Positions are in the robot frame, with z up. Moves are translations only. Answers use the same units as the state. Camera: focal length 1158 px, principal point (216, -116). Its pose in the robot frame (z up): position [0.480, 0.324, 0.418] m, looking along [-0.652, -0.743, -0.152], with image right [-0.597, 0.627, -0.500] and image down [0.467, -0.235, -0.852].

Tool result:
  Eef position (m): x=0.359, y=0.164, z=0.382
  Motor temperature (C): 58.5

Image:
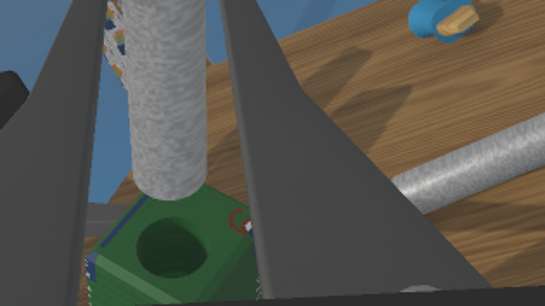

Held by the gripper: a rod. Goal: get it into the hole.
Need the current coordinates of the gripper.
x=0.359, y=0.164, z=0.382
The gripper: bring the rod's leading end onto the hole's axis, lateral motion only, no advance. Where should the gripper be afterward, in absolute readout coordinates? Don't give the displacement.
x=0.359, y=0.164, z=0.382
